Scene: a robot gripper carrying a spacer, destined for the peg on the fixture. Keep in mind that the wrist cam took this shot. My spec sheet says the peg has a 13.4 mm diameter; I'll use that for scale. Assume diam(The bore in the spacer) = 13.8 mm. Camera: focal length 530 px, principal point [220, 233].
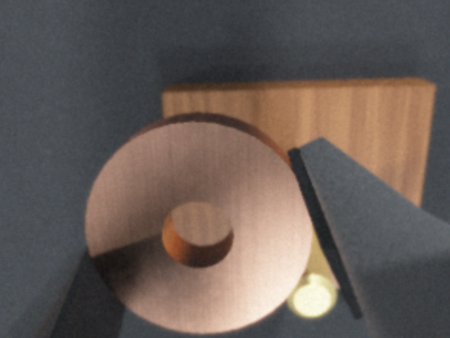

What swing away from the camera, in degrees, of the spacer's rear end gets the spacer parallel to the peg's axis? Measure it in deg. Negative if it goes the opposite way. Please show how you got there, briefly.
Leading end at [202, 215]
10 mm back along its center line: [198, 232]
If it were straight, that would be at [199, 234]
The difference has a component of 1.9 px nearer to the camera
At about 4.72 px/mm, that's 1.9 / 4.72 = 0.4 mm
Its rear end leans asin(0.4 / 10) = 2° that way, so its leading end points further from the camera
Answer: 2
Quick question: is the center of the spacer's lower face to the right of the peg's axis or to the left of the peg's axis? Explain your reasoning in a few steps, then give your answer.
Leading end at [202, 215], peg at [312, 300]
Gap along the axis ≈ 19.6 mm
Pushed straight on, it lands at [207, 185]
Its miss has a component of 93.3 px to the left
Scale that way ≈ 3.9 px/mm
Offset = 93.3 / 3.9 = 23.9 mm
Answer: left
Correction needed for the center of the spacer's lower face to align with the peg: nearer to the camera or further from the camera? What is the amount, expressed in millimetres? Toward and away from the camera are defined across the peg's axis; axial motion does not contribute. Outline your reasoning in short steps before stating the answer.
Leading end at [202, 215], peg at [312, 300]
Gap along the axis ≈ 19.6 mm
Pushed straight on, it lands at [207, 185]
Its miss has a component of 123.5 px nearer to the camera
Scale that way ≈ 3.51 px/mm
Offset = 123.5 / 3.51 = 35.2 mm
Answer: 35.2 mm further
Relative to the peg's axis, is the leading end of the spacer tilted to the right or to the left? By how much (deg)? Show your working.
Leading end at [202, 215]
10 mm back along its center line: [198, 232]
If it were straight, that would be at [199, 234]
The difference has a component of 0.5 px to the left
At about 5.11 px/mm, that's 0.5 / 5.11 = 0.1 mm
Its rear end leans asin(0.1 / 10) = 1° that way, so its leading end points to the right
Answer: 1° right
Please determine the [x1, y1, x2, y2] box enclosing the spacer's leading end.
[100, 112, 305, 304]
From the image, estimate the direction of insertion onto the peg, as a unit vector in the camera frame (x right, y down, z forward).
[0.03, -0.41, 0.91]
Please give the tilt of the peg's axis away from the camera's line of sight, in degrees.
32
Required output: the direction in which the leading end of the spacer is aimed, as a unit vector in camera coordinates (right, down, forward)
[0.05, -0.37, 0.93]
